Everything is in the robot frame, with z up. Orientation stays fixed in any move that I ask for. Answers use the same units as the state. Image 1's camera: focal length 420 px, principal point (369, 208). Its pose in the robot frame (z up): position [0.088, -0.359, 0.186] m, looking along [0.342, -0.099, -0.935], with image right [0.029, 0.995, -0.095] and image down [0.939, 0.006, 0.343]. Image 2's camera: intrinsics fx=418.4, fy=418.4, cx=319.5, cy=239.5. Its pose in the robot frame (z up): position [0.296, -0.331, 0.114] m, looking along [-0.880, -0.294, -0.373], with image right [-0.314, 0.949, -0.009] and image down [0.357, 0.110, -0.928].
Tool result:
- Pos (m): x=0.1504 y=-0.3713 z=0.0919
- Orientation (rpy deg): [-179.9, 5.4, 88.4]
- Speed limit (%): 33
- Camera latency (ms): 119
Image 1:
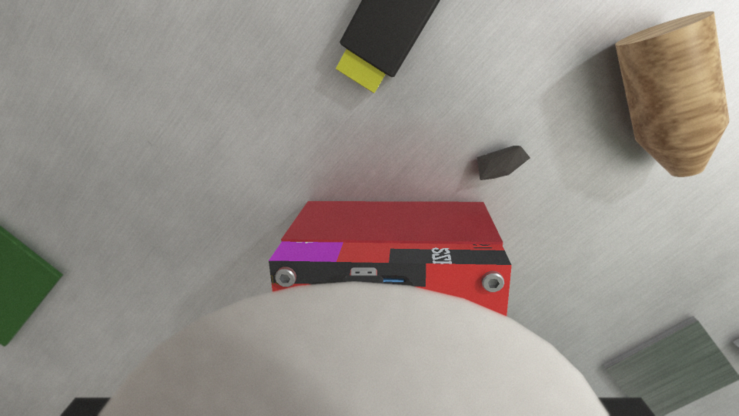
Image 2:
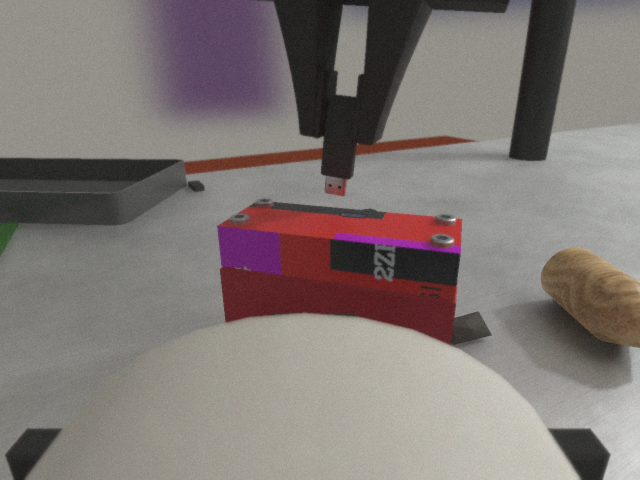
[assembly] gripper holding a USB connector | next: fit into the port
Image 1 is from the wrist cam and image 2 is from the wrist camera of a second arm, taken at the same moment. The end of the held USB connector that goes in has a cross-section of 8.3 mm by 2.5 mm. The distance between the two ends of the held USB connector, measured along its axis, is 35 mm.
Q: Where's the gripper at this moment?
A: x=0.1504 y=-0.3713 z=0.0919
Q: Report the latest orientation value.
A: [-179.9, 5.4, 88.4]
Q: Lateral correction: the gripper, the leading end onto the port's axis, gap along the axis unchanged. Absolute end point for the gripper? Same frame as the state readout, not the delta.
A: x=0.1572 y=-0.3625 z=0.0919
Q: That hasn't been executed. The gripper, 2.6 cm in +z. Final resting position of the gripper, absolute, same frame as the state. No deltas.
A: x=0.1504 y=-0.3713 z=0.1179
